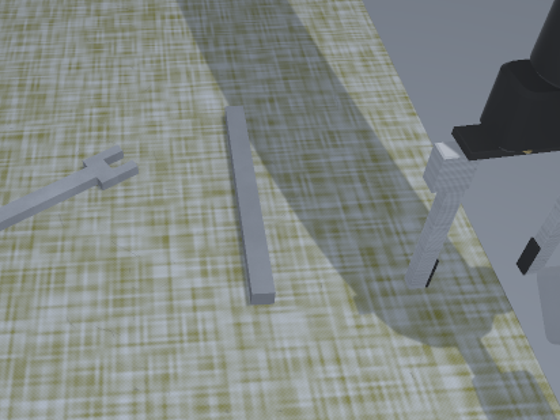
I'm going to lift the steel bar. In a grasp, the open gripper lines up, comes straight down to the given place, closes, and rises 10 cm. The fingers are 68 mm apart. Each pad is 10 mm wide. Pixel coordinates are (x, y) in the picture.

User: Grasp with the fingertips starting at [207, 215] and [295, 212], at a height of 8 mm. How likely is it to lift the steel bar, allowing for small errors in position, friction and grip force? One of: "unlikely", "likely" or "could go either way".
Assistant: likely
